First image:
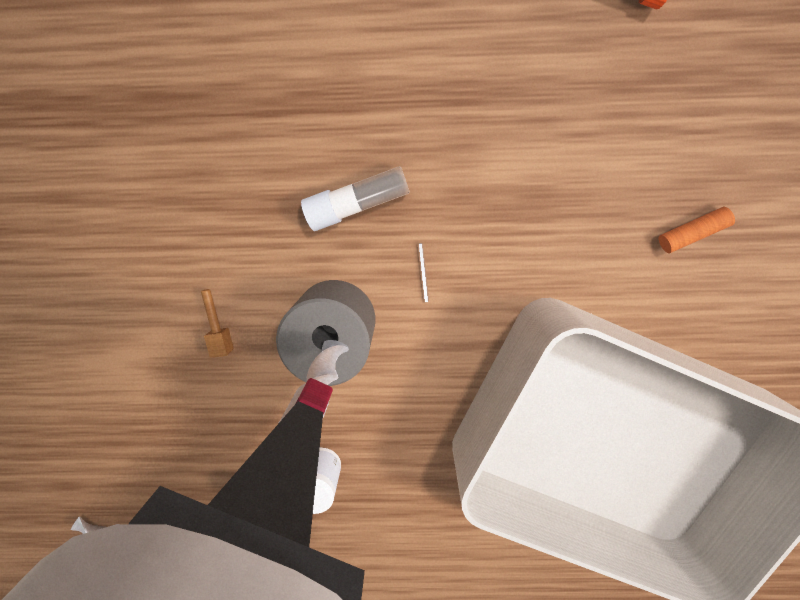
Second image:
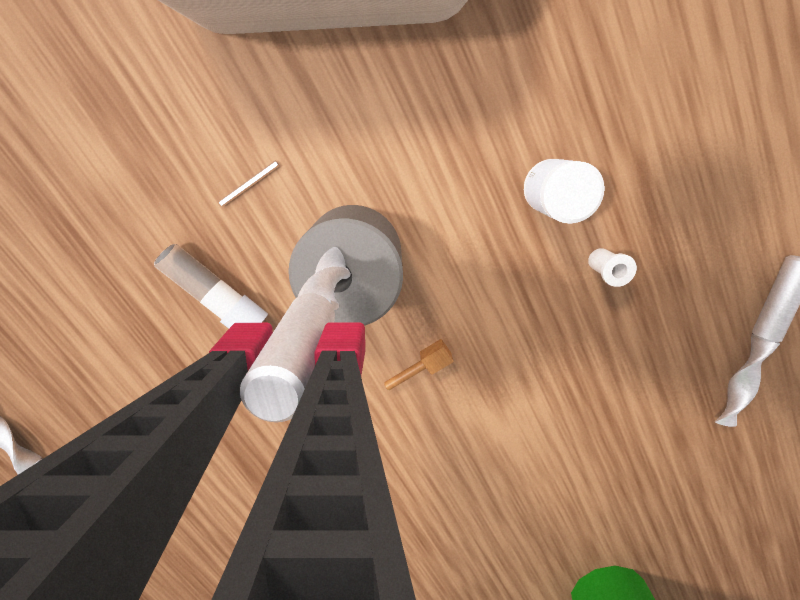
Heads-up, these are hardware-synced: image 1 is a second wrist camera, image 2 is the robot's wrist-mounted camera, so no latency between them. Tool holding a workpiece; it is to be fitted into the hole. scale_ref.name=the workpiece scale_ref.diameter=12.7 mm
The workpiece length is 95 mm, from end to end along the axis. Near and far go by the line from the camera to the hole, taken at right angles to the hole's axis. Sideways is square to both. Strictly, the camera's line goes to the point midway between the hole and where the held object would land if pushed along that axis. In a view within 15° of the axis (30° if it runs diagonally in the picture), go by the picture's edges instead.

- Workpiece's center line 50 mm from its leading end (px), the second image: (314, 310)
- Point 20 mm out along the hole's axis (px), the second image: (329, 293)
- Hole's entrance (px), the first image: (325, 337)
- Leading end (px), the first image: (336, 346)
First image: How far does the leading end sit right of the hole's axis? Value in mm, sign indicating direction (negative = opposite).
6.5
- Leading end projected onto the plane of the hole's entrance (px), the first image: (336, 345)
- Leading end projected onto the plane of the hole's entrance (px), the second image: (338, 261)
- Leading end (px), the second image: (337, 262)
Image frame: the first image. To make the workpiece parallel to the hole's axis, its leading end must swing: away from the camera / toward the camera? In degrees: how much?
Toward, 1 deg
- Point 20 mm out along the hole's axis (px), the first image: (316, 353)
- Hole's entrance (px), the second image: (336, 277)
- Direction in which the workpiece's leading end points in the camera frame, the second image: [0.00, -0.35, 0.94]
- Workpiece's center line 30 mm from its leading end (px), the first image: (324, 371)
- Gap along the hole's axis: 1.1 mm
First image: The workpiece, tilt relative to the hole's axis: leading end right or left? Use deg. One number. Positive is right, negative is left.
1
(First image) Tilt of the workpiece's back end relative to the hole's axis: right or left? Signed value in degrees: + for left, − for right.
1
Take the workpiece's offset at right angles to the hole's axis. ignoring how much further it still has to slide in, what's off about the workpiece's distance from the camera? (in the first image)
it's too far
